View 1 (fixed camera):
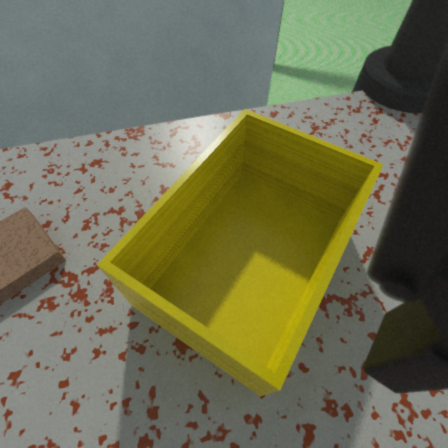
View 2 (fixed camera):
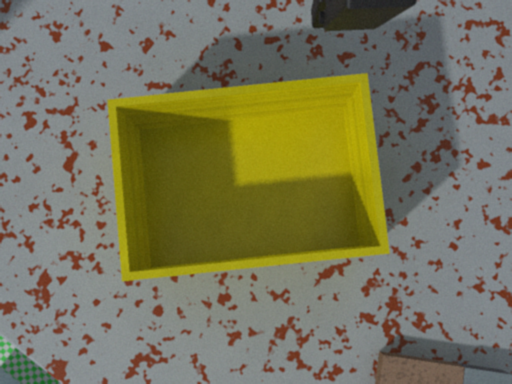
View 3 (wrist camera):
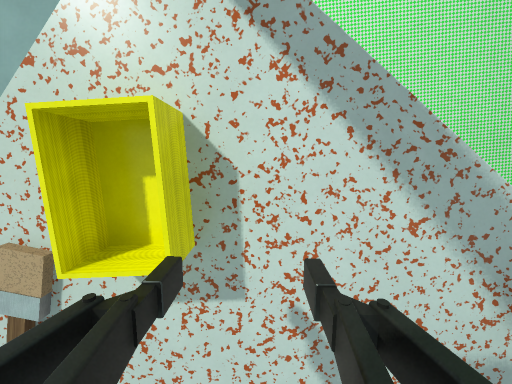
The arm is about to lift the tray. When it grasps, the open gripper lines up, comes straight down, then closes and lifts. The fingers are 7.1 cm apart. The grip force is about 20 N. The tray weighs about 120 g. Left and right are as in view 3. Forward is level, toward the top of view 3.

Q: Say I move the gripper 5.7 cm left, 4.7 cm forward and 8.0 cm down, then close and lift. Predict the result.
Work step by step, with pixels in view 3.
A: Open fingertips: [148, 179] and [226, 180]
Their height above the table: 1.5 cm
Way in: clear.
The fingers overlap it by 4.5 cm from their tips.
Width at the pads: 0.4 cm
Once gripped, the pads press on it head-on.
Weight: about 120 g
Center of mass: [130, 186], 4.3 cm horizontally from the middle of where it's gripped
The pads can hold that.
Answer: It's held firmly, and lifts cleanly.
